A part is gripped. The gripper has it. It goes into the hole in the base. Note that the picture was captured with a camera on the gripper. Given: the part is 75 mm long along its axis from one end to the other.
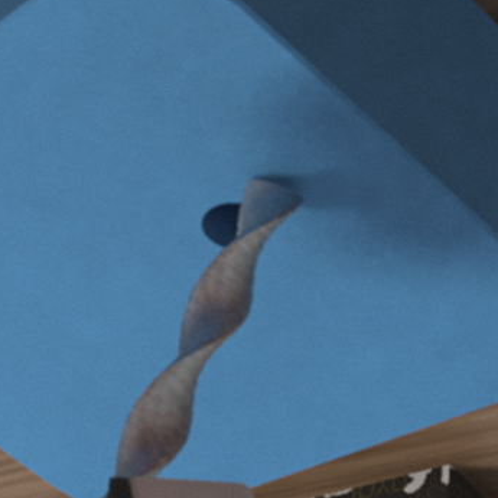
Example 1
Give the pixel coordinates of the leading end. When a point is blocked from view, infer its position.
(275, 191)

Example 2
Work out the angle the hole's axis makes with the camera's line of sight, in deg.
47°

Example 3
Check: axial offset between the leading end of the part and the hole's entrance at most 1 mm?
Yes

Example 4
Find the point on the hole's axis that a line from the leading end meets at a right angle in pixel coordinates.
(235, 233)

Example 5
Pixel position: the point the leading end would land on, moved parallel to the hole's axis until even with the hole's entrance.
(276, 184)

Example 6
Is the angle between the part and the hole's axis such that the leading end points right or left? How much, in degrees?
Right, 15°

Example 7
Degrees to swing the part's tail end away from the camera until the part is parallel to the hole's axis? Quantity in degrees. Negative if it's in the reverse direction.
-12

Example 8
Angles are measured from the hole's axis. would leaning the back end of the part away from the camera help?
no

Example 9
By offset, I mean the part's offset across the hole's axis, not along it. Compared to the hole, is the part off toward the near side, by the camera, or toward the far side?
Toward the near side, 6 mm.

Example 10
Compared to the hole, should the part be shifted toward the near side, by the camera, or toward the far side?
Toward the far side, 6 mm.

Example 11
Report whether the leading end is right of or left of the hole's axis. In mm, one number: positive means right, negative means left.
3

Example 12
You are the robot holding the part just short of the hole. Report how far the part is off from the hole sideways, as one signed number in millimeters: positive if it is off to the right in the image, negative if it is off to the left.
+3 mm

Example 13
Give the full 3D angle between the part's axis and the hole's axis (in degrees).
19°
